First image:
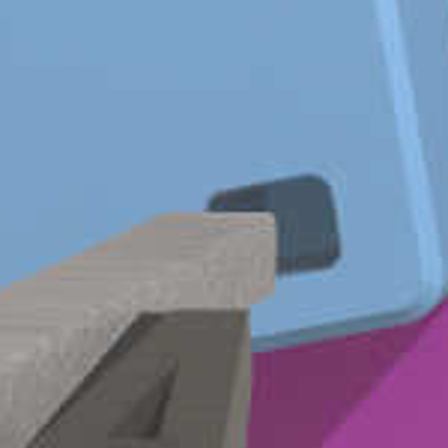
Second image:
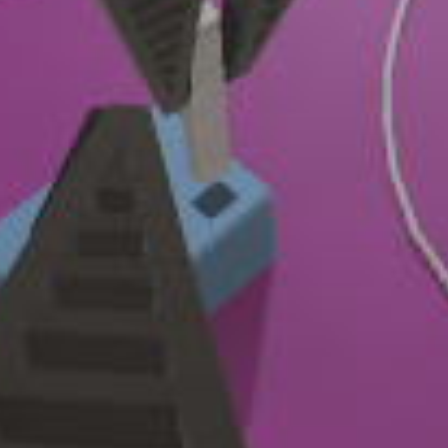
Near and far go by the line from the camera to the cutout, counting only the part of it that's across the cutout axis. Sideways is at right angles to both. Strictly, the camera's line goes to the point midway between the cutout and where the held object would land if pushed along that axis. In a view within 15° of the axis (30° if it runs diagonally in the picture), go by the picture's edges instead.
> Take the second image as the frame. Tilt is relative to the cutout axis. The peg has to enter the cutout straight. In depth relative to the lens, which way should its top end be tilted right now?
Away from the lens
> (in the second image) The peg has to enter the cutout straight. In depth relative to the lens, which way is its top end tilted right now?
Toward the lens
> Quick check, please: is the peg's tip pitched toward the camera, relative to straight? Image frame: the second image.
No
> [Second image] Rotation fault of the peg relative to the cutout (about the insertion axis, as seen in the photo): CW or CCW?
CW
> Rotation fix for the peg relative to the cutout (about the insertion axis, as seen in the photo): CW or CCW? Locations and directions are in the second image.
CCW
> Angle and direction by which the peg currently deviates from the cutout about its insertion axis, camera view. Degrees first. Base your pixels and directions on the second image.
11° clockwise
